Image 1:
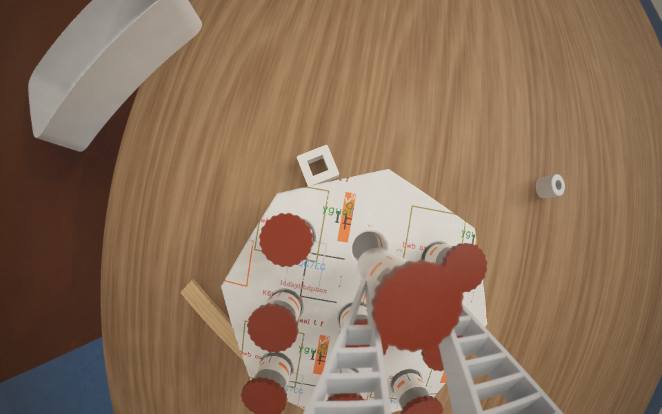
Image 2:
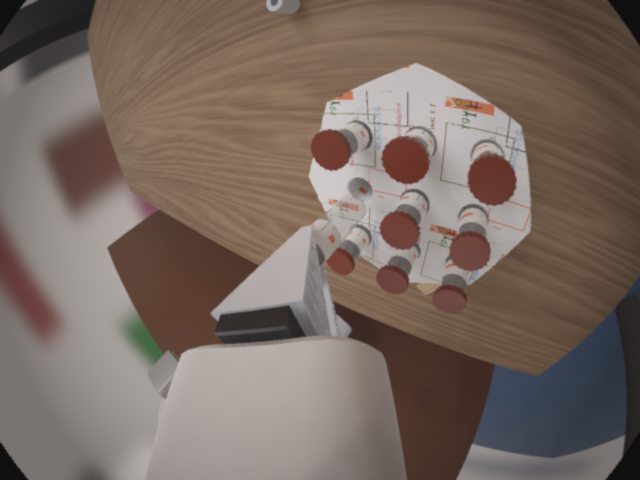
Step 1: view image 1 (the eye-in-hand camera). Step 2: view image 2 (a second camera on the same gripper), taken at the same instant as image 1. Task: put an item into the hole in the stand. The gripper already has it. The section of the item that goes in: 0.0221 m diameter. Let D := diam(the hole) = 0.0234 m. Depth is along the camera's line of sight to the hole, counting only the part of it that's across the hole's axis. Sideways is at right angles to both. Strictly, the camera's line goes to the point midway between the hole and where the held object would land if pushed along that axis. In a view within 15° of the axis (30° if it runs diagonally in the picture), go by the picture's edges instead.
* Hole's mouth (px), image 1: (369, 248)
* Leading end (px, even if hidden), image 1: (375, 267)
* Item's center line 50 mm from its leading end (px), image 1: (397, 286)
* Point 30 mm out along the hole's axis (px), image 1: (377, 253)
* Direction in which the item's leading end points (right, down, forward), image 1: [0.00, 0.06, 1.00]
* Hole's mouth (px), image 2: (360, 190)
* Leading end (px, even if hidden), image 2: (353, 206)
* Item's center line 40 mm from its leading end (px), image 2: (326, 234)
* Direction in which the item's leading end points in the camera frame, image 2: [0.56, -0.56, 0.61]
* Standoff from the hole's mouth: 28 mm
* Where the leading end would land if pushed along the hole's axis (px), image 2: (368, 191)
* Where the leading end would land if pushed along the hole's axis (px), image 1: (369, 260)
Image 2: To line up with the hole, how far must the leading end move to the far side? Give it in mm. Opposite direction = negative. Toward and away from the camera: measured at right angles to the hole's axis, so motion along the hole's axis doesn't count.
6
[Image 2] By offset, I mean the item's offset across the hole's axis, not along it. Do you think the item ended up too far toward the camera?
Yes
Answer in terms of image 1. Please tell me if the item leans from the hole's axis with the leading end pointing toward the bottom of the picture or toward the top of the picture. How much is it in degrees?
0°
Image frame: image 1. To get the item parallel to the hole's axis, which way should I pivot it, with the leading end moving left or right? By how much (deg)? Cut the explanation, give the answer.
0°
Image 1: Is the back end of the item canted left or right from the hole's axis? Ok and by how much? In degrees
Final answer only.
0°
